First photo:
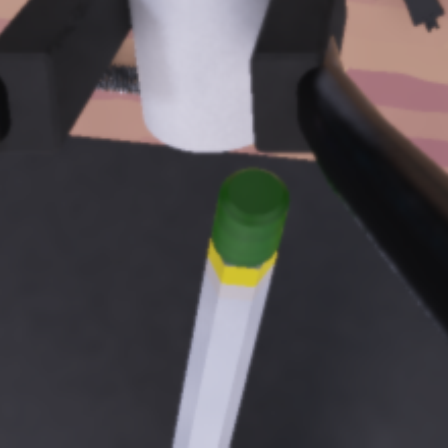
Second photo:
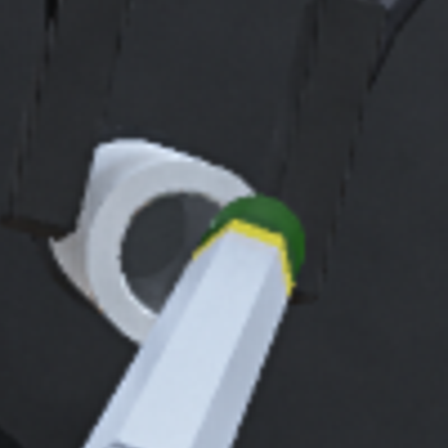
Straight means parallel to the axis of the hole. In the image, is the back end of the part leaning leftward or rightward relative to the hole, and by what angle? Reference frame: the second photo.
Leftward, 15°

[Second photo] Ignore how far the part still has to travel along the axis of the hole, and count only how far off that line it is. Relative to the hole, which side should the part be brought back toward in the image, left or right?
Left

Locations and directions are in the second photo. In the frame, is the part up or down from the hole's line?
It's up from the line in the frame.

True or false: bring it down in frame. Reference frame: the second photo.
True

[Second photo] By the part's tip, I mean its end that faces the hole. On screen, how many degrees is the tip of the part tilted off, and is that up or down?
8°, up
